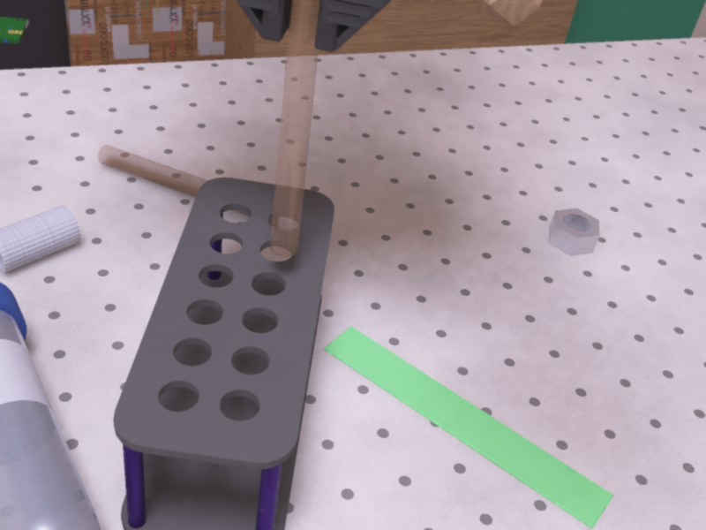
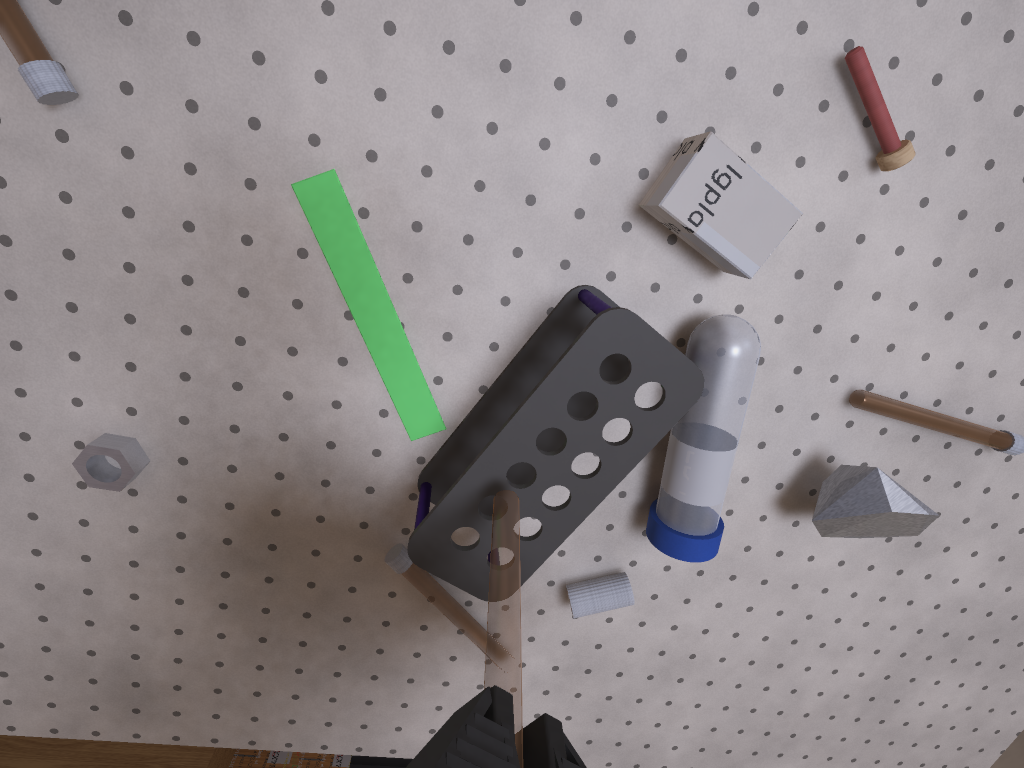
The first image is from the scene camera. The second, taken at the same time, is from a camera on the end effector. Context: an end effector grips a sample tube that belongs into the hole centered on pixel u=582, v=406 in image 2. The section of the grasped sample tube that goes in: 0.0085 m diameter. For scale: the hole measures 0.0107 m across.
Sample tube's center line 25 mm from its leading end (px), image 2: [505, 560]
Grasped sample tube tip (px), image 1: [283, 250]
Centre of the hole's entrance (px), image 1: [250, 360]
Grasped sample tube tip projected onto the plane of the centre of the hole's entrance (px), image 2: [504, 483]
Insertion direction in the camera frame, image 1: [-0.13, 0.75, 0.64]
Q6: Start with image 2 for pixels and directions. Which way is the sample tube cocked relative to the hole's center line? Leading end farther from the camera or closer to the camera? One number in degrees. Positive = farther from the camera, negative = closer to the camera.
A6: -7
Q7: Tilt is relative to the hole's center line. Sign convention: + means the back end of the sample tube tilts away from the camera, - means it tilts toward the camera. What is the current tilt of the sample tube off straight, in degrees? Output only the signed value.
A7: +7
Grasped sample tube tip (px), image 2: [506, 498]
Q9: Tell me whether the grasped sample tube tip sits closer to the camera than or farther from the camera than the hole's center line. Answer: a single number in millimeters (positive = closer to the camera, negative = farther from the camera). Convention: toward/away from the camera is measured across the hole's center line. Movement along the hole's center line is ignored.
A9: -19.0
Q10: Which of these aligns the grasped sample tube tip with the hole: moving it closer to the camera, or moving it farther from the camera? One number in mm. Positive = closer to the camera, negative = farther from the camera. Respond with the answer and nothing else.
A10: 19.0
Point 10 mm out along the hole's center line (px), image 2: [590, 419]
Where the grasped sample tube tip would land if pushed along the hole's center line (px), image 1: [281, 272]
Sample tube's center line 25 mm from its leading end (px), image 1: [290, 175]
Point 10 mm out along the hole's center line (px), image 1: [252, 335]
